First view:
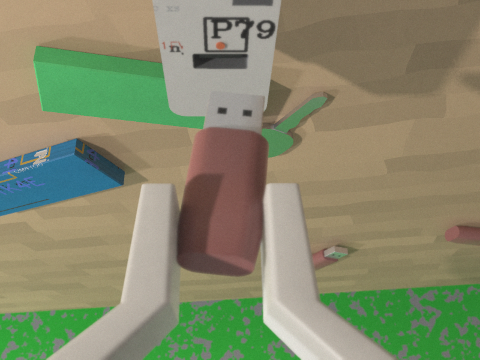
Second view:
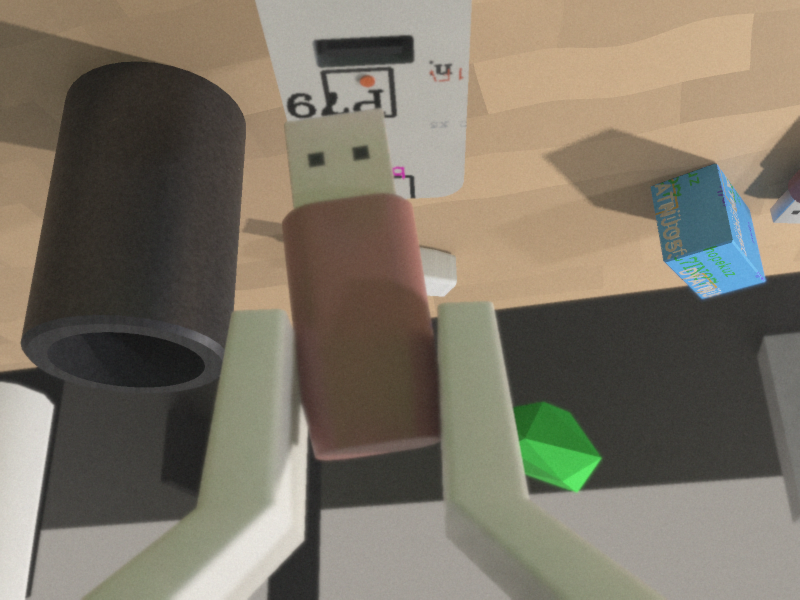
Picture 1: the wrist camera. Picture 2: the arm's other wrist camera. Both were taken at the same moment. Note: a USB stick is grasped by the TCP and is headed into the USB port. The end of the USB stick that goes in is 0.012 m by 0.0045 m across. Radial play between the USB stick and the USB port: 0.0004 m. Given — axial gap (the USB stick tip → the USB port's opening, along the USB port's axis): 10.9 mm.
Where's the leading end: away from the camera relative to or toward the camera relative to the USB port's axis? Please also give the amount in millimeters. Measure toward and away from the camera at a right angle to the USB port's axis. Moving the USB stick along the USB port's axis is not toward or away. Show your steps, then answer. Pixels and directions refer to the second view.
The second view: leading end at [334, 123], USB port at [364, 51]
The first view: leading end at [237, 99], USB port at [220, 61]
Let g be the gap along the axis, d the offset away from the second view's camera, and s the offset to the right in the second view
s ≈ -3.6 mm
In the second view it looks 8.4 mm out along the axis: 0.75 g + 0.67 d + 0.01 s = 8.4
In the first view it looks 8.2 mm out along the axis: 0.76 g - 0.64 d - 0.07 s = 8.2
Solving: g = 10.8 mm, d = 0.5 mm
=> away, 0.5 mm
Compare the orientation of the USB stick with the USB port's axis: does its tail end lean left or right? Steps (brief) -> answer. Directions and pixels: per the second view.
Leading end at [334, 123]
30 mm back along its center line: [366, 360]
If it were straight, that would be at [331, 351]
The difference has a component of 35.6 px right
At about 9.18 px/mm, that's 35.6 / 9.18 = 3.9 mm
Its tail end leans asin(3.9 / 30) = 7° that way, so its leading end points left
=> right
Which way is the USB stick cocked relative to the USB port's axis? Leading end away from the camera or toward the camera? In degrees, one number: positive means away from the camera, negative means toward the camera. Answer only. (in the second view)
-7
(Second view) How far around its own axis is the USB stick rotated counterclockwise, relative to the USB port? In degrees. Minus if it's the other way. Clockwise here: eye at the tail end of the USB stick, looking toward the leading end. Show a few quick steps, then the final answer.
Across its leading end, its midline runs from [286, 130] to [383, 116]
Matched to the USB port, that would run from [286, 130] to [383, 116]
So it's rolled about 0°
=> 0
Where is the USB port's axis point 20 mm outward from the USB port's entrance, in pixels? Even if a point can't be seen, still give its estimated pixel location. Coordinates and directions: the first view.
[220, 135]
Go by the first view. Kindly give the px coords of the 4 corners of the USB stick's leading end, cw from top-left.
[209, 90], [265, 95], [263, 109], [210, 104]
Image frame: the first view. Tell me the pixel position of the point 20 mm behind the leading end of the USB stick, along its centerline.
[227, 173]
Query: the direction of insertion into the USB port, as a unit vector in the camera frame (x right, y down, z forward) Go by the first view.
[-0.01, -0.89, 0.45]
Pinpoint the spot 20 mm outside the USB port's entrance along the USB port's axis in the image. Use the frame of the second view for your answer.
[364, 184]
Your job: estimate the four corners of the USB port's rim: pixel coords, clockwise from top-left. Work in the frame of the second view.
[311, 39], [413, 34], [414, 63], [317, 68]
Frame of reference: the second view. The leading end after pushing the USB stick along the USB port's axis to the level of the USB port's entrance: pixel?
[335, 53]
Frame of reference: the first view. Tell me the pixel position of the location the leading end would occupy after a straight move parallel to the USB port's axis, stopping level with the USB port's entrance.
[236, 61]
